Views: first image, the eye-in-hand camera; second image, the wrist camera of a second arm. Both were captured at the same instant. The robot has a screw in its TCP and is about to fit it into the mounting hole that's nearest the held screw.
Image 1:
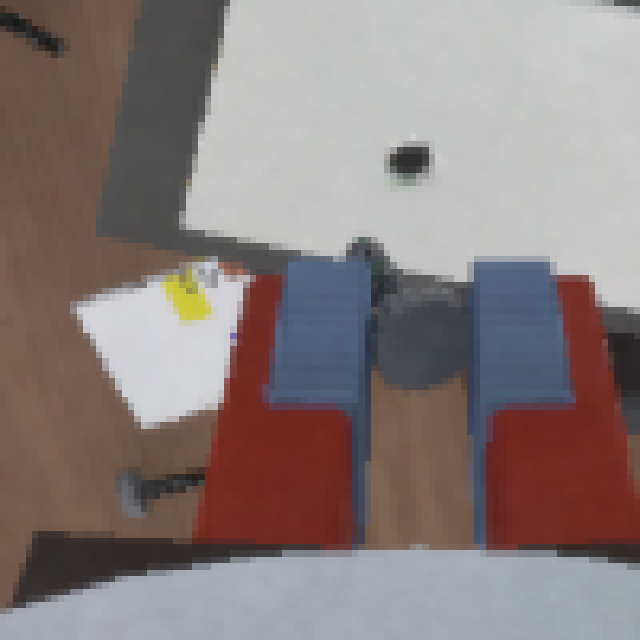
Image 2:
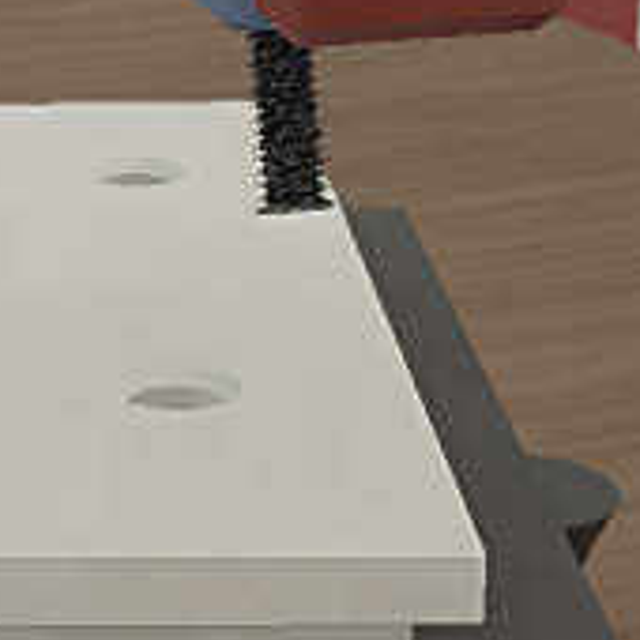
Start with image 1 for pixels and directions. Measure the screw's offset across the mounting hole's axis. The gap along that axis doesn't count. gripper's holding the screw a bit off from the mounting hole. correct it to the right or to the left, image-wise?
to the right

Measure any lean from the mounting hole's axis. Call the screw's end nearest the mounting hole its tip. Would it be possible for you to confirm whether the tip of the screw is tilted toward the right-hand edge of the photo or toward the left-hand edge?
It is tilted toward the left-hand edge.

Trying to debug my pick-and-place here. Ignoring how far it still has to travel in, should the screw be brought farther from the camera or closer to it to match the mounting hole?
Closer
